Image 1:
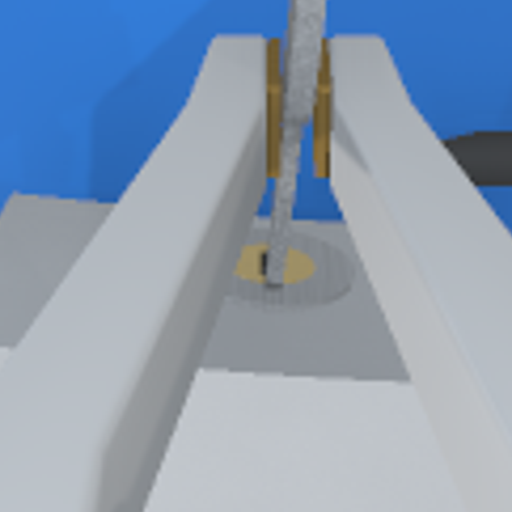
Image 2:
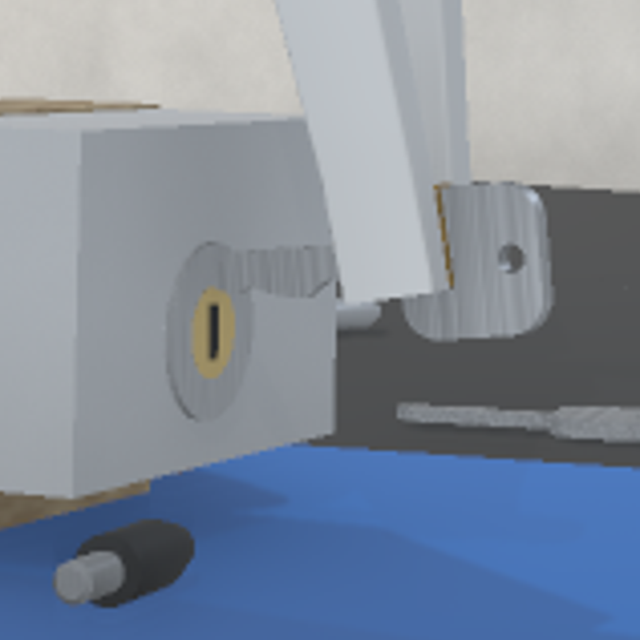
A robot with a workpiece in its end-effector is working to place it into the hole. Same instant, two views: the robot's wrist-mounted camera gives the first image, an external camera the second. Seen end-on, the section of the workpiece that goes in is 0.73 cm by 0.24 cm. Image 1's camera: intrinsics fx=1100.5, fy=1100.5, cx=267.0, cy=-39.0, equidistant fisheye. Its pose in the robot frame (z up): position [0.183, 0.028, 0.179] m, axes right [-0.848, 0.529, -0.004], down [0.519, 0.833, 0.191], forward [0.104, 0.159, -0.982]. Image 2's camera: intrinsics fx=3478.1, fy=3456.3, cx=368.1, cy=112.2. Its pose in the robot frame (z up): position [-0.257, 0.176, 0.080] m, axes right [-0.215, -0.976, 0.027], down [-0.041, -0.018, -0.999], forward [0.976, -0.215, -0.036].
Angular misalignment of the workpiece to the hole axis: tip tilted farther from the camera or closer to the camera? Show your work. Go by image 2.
If it were straight, the workpiece would be seen about 63° from end-on
It's seen about 62° from end-on
Its rear end leans 63 - 62 = 1° closer to the camera, so its tip points farther from the camera
Answer: farther

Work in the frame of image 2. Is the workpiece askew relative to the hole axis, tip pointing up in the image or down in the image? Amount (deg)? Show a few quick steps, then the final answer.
Tip at (215, 279)
50 mm back along its center line: (544, 255)
If it were straight, that would be at (547, 301)
The difference has a component of 44.7 px up in the image
At about 7.41 px/mm, that's 44.7 / 7.41 = 6.0 mm
Its rear end leans asin(6.0 / 50) = 7° that way, so its tip points down in the image
Answer: down, 7 degrees

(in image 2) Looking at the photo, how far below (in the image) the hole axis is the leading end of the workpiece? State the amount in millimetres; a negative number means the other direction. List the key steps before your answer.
Tip at (215, 279), hole at (213, 331)
Gap along the axis ≈ 0.3 mm
Pushed straight in, it lands at (213, 279)
Its miss has a component of 52.7 px up in the image
Scale that way ≈ 7.09 px/mm
Offset = 52.7 / 7.09 = 7.4 mm
Answer: -7.4

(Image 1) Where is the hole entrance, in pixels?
(270, 263)

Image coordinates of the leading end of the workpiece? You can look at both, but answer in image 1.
(272, 285)

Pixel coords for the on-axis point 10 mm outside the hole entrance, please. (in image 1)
(276, 203)

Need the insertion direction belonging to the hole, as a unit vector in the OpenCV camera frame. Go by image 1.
[-0.09, 0.98, 0.19]

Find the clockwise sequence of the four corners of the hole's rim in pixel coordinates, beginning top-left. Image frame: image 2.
(208, 304), (218, 302), (217, 358), (207, 360)

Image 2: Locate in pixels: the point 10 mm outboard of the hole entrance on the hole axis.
(277, 336)

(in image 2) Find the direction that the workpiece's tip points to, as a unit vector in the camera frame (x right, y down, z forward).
[-0.90, 0.08, 0.43]

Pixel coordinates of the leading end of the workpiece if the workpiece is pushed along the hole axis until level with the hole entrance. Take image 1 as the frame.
(272, 287)
